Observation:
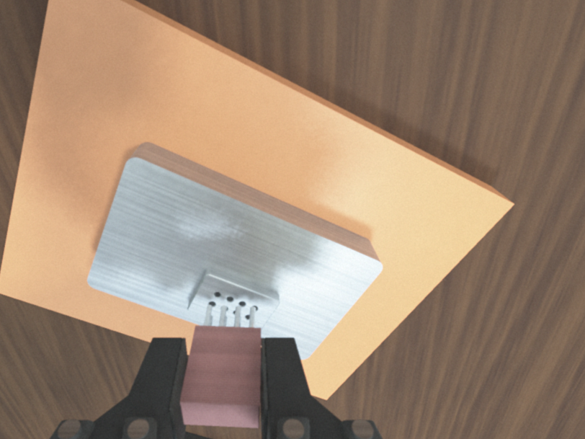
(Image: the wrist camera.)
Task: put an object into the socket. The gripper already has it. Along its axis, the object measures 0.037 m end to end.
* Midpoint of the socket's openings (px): (233, 306)
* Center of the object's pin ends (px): (231, 312)
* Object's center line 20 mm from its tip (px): (226, 361)
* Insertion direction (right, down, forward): [0.01, -0.51, 0.86]
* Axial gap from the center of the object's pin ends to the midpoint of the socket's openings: 7.3 mm
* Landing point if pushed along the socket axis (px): (232, 298)
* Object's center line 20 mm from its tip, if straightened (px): (228, 358)
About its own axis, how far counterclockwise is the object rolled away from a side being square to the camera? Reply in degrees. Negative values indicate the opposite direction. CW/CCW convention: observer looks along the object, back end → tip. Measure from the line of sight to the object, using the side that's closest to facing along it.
6
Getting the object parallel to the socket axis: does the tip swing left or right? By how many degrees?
2 deg left
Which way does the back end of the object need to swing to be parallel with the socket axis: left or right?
Right
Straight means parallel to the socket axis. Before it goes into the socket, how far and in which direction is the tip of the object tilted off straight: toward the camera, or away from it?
3° toward the camera
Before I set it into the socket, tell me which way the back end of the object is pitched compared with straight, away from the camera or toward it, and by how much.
Away from the camera by 3°
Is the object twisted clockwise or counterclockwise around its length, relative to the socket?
Counterclockwise
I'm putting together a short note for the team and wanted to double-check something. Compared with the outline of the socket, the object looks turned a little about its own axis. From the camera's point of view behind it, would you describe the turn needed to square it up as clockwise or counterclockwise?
Clockwise
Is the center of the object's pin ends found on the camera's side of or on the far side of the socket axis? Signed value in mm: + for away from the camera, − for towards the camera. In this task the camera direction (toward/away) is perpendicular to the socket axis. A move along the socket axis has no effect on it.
-3.9
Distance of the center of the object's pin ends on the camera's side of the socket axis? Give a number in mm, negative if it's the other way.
3.9
